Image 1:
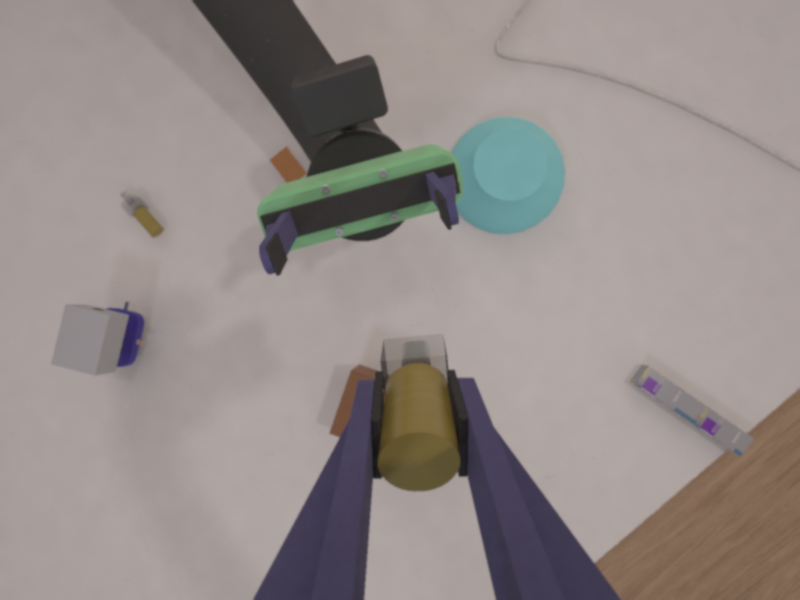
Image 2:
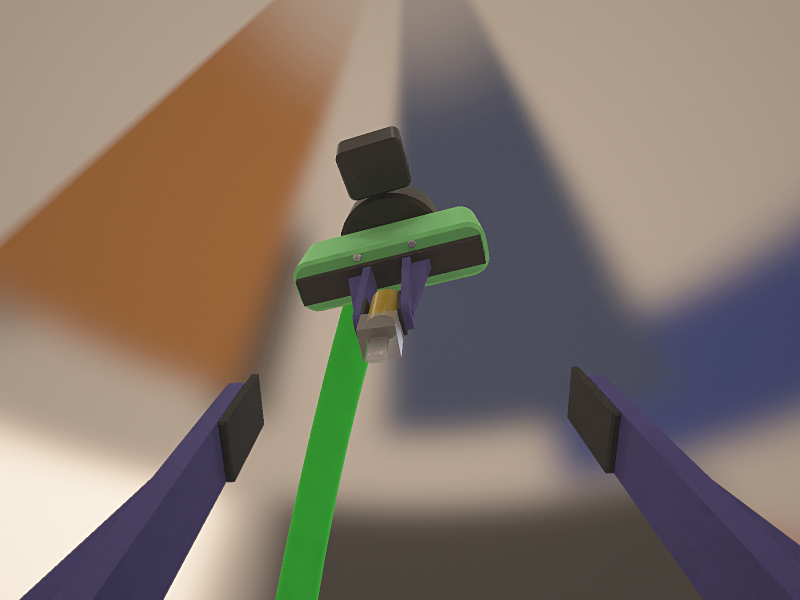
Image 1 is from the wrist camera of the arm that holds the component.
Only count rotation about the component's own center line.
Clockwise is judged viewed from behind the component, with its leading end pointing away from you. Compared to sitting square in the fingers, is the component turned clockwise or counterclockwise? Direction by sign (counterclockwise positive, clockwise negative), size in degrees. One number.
5
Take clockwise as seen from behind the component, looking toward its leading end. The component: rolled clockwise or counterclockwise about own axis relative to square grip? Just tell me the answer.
Counterclockwise
